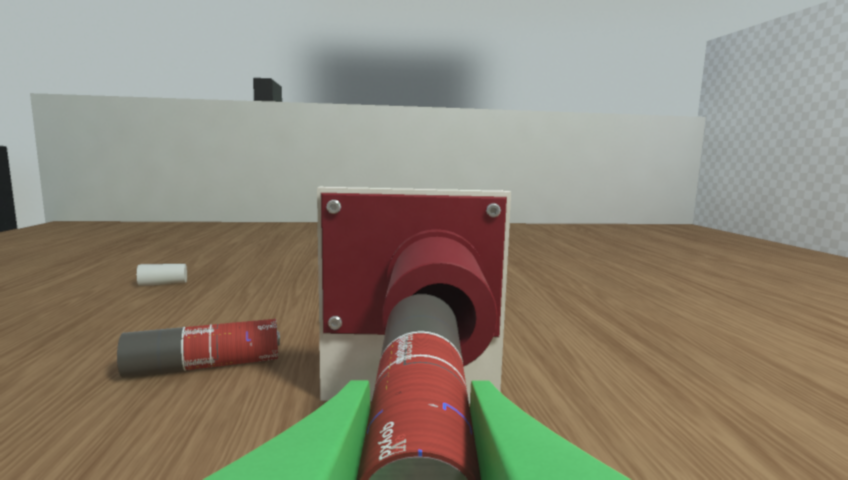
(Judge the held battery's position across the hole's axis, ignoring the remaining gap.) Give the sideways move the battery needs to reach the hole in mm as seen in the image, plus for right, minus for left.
+5.6 mm

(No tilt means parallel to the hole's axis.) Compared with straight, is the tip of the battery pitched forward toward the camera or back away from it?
The tip is pitched forward toward the camera.

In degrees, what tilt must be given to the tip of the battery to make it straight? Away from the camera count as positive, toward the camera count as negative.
+3.3°

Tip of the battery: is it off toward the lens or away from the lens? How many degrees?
Toward the lens, 3.3°

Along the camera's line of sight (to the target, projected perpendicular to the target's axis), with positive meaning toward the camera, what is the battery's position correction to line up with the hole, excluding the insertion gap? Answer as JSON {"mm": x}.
{"mm": 1.4}

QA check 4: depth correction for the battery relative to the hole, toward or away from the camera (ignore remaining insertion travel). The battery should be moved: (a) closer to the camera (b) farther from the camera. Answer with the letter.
a
